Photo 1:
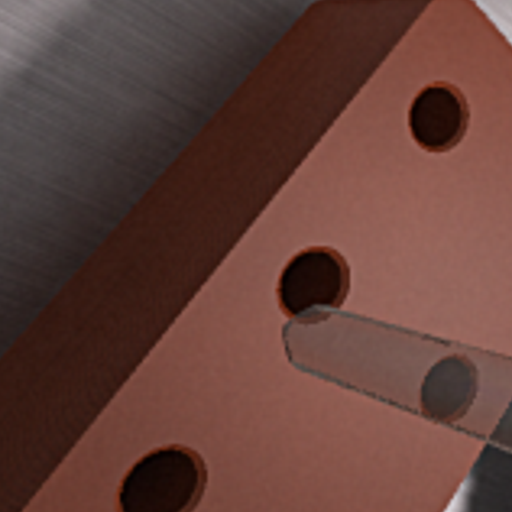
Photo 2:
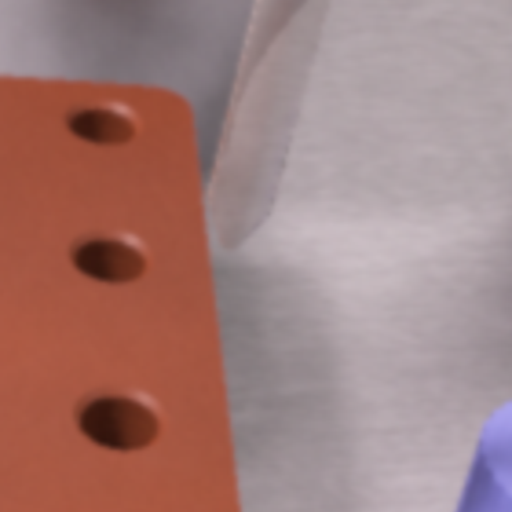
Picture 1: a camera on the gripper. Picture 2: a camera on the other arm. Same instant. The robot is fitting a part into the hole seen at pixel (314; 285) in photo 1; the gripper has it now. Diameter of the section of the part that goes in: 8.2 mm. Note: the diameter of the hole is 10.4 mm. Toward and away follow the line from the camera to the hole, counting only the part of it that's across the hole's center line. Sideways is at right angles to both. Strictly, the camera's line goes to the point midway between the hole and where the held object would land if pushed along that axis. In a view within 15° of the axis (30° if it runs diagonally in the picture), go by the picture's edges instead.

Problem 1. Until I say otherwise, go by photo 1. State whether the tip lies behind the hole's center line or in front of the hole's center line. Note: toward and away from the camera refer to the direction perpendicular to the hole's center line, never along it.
in front

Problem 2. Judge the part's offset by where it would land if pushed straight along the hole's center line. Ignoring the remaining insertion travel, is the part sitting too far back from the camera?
No.

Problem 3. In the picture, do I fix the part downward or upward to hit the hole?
Fix it upward in the picture.

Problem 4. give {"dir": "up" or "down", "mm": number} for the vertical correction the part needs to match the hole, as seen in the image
{"dir": "up", "mm": 7}

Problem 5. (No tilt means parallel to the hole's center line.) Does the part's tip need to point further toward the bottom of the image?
No
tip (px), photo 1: x=289, y=329
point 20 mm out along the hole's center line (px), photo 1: x=381, y=312
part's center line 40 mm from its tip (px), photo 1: x=476, y=391
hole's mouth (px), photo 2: x=120, y=417
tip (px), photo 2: x=229, y=246
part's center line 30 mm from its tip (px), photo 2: x=279, y=53
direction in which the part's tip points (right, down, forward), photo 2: [-0.10, 0.73, 0.68]
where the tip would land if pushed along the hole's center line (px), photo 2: x=203, y=376
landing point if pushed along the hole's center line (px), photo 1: x=219, y=295

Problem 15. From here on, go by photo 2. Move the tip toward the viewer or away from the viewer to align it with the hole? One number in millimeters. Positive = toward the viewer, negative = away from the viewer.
11

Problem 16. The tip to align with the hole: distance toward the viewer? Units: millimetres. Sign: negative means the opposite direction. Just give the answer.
11
